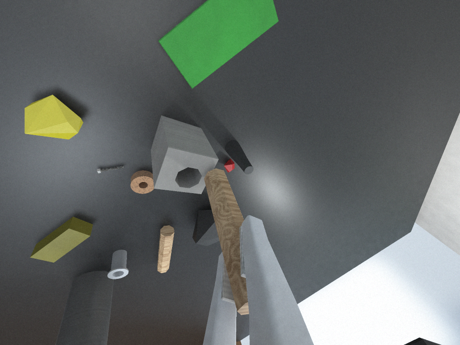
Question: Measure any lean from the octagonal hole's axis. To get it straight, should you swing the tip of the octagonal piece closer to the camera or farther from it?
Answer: closer
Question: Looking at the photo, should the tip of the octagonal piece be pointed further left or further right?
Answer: It should be pointed further left.
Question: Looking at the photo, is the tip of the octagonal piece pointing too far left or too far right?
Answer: It's pointing too far right.
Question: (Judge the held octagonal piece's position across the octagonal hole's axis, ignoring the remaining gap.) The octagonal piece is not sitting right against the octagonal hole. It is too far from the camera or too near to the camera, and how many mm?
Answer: Too far from the camera, by 6 mm.
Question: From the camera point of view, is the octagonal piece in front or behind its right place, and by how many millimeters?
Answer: Behind, 6 mm
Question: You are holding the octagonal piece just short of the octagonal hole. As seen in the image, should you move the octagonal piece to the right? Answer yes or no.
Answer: No
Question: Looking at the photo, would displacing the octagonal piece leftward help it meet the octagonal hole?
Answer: Yes
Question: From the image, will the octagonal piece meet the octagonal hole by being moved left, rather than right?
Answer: Yes
